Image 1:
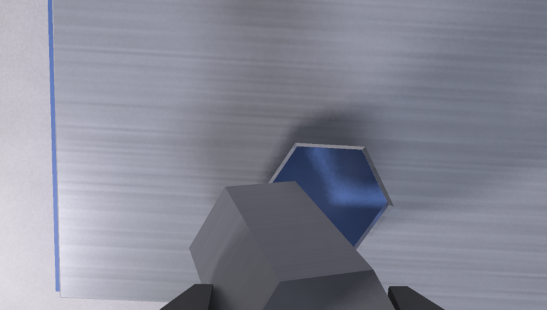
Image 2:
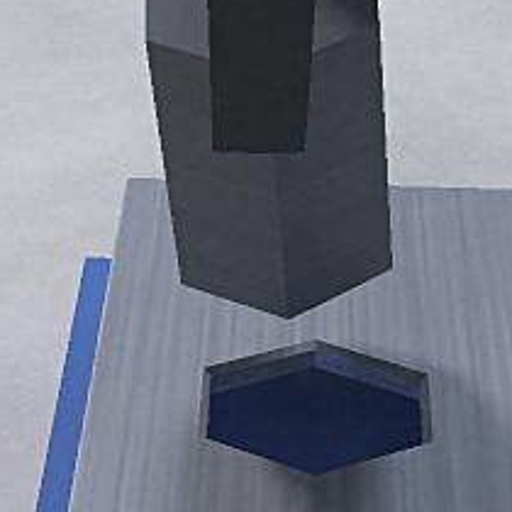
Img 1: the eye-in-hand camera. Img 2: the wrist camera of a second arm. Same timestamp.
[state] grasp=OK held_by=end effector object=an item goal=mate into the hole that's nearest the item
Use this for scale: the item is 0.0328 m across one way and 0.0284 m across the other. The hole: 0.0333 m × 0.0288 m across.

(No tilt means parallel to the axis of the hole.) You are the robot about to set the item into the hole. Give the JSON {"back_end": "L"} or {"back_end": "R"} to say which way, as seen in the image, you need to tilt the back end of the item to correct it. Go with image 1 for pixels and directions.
{"back_end": "L"}
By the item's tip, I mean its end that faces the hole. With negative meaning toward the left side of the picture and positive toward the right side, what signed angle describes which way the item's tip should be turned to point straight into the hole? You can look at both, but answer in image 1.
+15°
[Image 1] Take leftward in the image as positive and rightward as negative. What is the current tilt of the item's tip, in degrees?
15°
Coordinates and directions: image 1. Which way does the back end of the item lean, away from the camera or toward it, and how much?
Away from the camera, 8 degrees.
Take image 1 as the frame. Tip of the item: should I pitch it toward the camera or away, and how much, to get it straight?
Away, 8°
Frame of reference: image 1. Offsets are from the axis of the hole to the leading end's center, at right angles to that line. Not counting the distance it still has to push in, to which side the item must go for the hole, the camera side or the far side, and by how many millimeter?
To the camera side, 1.5 mm.
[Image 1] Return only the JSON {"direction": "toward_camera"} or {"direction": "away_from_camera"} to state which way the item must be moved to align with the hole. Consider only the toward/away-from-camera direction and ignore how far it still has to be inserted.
{"direction": "toward_camera"}
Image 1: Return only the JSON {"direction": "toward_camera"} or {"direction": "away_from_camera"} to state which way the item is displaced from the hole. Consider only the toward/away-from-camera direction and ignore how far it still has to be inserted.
{"direction": "away_from_camera"}
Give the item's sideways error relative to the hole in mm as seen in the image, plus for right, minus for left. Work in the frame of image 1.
-17.4 mm
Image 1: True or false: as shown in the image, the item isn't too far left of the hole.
False
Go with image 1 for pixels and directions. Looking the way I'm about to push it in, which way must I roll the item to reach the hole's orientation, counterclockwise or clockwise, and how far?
Clockwise, 2°.
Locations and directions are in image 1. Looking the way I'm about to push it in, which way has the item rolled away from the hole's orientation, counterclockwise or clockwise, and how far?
Counterclockwise, 2°.
